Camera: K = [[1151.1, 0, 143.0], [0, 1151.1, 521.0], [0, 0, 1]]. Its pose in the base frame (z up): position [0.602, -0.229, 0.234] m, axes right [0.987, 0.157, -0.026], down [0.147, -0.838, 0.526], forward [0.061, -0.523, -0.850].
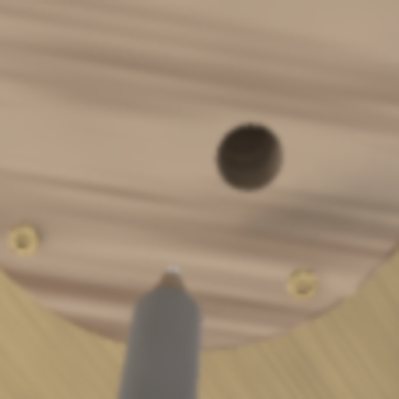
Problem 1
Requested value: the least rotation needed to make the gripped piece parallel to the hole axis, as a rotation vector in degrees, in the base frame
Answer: [-4, 2, 0]
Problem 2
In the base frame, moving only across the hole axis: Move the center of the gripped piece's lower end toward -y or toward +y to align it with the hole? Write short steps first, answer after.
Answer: Move to the right ≈ 13.8 mm, along [0.96, 0.27, 0.00]
Move away from the viewer ≈ -12.8 mm, along [0.27, -0.96, 0.00]
y: 13.8 × 0.27 + -12.8 × -0.96 = 16.0 mm
=> +y
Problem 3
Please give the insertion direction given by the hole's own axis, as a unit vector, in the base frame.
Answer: [0.00, 0.00, -1.00]
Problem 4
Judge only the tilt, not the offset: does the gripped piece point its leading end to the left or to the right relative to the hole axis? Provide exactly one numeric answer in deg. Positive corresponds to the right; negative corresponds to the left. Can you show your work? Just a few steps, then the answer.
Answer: Leading end at [173, 268]
30 mm back along its center line: [162, 354]
If it were straight, that would be at [172, 341]
The difference has a component of 10.8 px to the left
At about 7.19 px/mm, that's 10.8 / 7.19 = 1.5 mm
Its tail end leans asin(1.5 / 30) = 3° that way, so its leading end points to the right
=> 3
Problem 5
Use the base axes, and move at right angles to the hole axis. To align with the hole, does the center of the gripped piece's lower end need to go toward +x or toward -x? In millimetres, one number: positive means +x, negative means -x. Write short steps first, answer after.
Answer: Move to the right ≈ 13.8 mm, along [0.96, 0.27, 0.00]
Move away from the viewer ≈ -12.8 mm, along [0.27, -0.96, 0.00]
x: 13.8 × 0.96 + -12.8 × 0.27 = 9.8 mm
=> 9.8
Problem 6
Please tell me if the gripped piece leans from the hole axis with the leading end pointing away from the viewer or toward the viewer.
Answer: Toward
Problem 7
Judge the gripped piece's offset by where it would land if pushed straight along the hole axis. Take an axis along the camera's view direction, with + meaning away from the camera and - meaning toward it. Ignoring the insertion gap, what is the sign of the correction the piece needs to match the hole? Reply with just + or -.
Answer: -
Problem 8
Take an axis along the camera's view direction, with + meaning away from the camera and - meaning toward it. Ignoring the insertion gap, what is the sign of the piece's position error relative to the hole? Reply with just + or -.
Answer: +
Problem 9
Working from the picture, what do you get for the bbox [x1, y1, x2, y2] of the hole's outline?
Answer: [216, 123, 283, 191]
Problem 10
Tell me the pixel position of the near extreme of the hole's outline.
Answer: [247, 123]
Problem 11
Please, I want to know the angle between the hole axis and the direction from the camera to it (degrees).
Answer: 15°
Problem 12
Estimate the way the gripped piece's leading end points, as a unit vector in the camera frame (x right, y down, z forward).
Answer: [0.07, -0.58, 0.81]
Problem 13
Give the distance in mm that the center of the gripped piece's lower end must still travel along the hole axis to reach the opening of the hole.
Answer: Unclear when looking along the axis: roughly 2 to 23 mm. A look from the side would help.
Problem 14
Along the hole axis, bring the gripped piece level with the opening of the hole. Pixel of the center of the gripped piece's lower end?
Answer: [173, 242]
